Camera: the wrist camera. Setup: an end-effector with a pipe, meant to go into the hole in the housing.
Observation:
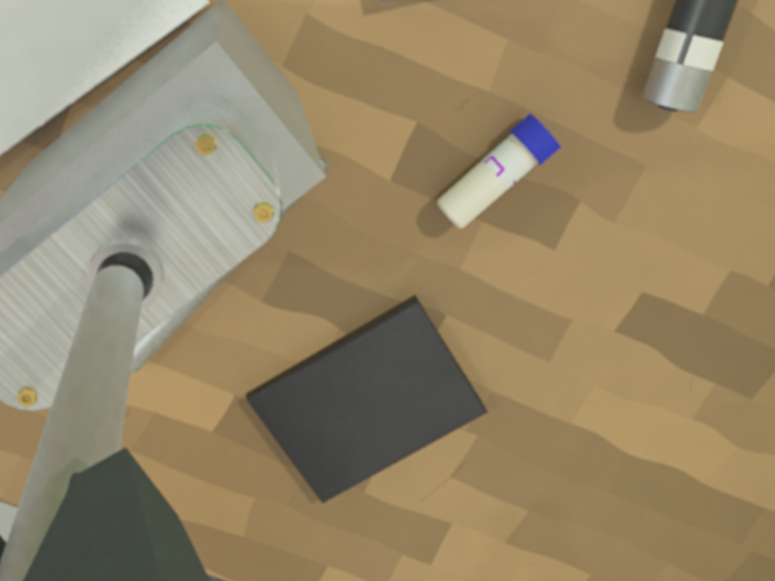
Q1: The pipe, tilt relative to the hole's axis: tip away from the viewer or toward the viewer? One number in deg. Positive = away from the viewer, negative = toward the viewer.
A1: 4
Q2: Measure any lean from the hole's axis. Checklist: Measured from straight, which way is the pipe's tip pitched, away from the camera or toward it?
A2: The tip is pitched 4° away from the camera.
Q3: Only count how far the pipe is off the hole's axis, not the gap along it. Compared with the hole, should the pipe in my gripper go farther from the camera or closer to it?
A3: It should go farther from the camera.
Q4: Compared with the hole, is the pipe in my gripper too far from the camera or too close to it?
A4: It's too close to the camera.
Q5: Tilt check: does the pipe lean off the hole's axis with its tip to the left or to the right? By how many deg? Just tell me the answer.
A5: 1° left
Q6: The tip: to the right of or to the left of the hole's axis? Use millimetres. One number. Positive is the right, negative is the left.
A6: -1
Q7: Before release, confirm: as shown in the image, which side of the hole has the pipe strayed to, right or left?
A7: Left
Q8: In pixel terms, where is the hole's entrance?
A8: [124, 279]
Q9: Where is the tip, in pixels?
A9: [117, 290]
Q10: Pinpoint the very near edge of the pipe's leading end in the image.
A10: [124, 267]
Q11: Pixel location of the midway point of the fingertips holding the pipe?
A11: [56, 529]
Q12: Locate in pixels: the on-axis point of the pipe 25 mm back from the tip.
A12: [105, 338]
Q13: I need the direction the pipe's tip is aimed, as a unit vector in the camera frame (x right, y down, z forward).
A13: [-0.08, -0.31, 0.95]
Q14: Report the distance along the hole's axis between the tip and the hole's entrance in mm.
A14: 12 mm
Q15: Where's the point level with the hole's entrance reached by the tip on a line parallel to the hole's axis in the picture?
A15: [124, 268]
